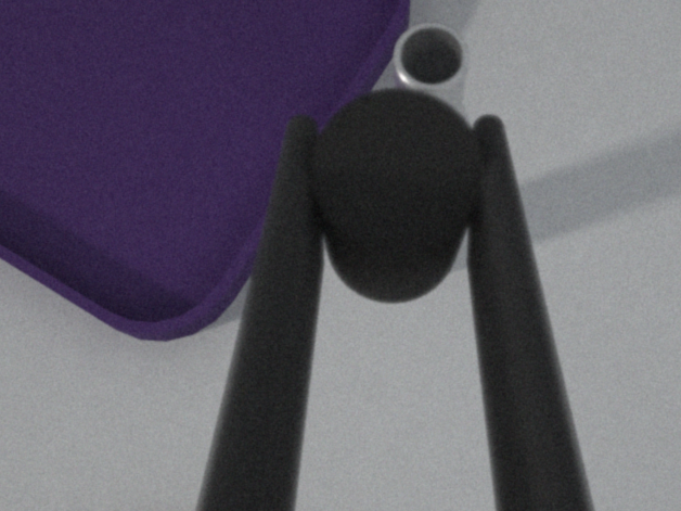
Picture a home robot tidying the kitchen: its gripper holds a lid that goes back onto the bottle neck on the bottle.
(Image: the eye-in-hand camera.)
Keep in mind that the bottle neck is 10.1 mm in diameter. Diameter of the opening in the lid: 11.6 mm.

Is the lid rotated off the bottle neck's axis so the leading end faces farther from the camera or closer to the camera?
farther

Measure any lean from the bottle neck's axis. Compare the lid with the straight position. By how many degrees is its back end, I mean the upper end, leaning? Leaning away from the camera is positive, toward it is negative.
-2°

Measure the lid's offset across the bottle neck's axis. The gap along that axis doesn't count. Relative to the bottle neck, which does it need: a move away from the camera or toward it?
away

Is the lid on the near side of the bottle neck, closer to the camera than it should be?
Yes

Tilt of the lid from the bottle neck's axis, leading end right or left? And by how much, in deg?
left, 1°
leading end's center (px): (392, 237)
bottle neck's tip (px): (431, 55)
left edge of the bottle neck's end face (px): (393, 54)
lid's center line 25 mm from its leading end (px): (396, 179)
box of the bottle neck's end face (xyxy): [393, 21, 469, 90]
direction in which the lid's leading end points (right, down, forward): [-0.02, 0.25, 0.97]
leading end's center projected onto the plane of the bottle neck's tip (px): (392, 238)
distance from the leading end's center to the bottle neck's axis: 25.5 mm
